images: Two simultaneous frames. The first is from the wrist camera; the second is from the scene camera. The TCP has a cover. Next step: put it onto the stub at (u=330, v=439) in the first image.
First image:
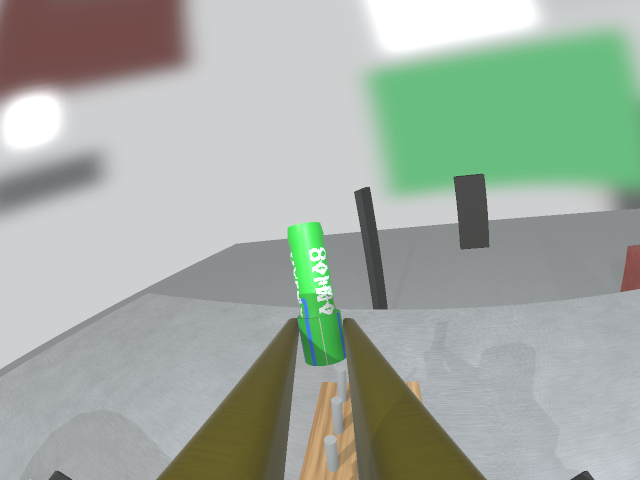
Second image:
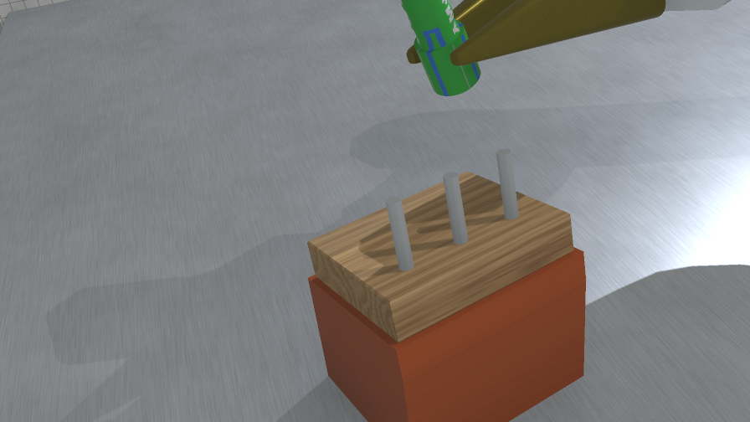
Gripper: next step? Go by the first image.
Swing the cover's tail end 5 deg right and 21 deg toward the camera, pivoting on its leading end. Shift the cover 1 mm left and 16 mm toward the camera. Then slide it straight on.
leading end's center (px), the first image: (326, 358)
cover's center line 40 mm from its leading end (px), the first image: (308, 252)
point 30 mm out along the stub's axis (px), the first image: (325, 390)
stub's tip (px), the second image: (503, 151)
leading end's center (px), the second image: (456, 79)
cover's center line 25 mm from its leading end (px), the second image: (430, 15)
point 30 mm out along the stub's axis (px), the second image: (492, 67)
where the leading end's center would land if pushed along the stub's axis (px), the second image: (470, 169)
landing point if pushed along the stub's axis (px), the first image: (330, 411)
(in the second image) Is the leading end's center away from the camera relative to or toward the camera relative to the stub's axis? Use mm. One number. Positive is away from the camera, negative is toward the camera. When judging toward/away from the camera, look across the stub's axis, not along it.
-10
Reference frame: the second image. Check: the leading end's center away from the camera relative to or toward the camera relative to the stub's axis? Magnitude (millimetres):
toward, 10 mm
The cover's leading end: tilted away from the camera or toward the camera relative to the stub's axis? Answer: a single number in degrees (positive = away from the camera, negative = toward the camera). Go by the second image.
19
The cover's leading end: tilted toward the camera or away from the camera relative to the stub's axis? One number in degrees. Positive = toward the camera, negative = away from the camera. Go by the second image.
-19
